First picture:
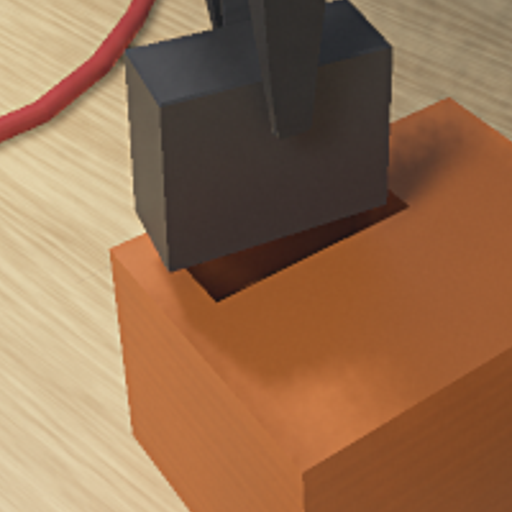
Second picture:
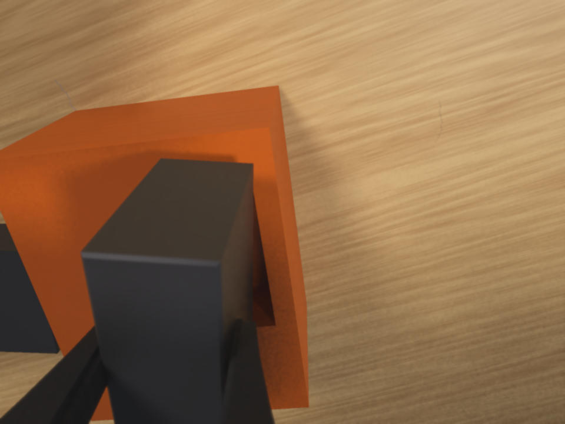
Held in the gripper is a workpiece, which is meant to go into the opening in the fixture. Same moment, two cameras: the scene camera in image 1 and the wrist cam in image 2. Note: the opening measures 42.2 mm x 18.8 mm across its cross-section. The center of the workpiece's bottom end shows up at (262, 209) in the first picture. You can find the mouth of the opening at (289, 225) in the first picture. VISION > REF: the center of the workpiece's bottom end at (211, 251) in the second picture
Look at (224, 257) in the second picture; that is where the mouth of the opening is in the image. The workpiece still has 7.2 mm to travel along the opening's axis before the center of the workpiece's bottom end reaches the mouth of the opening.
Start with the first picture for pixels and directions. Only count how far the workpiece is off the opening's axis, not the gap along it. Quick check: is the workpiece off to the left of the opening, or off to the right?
It's off to the left.
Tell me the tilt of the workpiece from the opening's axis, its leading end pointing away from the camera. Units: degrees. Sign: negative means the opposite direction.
1
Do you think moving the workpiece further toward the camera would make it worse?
Yes
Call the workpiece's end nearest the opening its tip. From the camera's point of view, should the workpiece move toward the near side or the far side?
Toward the far side.
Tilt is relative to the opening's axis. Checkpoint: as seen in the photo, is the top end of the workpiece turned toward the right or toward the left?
right
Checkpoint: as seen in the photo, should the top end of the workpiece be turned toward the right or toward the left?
left
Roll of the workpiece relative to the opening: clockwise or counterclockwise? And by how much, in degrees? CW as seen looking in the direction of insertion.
Clockwise, 9 degrees
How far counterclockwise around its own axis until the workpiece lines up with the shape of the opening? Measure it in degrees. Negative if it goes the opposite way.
9
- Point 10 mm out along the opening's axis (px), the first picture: (287, 182)
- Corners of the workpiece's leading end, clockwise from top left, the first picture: (138, 213), (342, 153), (383, 205), (170, 273)
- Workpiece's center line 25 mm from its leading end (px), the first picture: (260, 95)
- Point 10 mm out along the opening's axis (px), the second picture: (217, 281)
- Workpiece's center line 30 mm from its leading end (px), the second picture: (172, 353)
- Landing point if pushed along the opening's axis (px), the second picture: (216, 235)
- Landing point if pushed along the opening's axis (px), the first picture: (264, 240)
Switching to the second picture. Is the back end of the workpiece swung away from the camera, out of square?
Yes
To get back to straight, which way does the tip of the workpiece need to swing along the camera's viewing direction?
Away from the camera
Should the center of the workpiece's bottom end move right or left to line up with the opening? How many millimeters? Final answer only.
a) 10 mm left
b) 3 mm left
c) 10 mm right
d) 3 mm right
d
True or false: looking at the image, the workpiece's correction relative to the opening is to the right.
True
